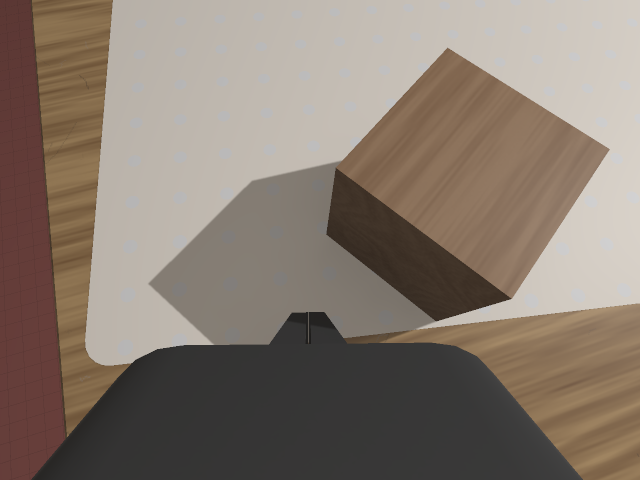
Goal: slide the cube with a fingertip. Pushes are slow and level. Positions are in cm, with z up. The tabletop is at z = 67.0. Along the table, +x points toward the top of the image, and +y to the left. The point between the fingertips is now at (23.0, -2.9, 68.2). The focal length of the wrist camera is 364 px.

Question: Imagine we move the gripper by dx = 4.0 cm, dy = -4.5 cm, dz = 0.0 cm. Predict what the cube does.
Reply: It slides along with almost no turn.

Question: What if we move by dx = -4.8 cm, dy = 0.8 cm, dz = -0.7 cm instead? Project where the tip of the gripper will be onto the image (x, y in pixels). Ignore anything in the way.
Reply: (285, 454)

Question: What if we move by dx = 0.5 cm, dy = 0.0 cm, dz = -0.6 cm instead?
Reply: (308, 313)
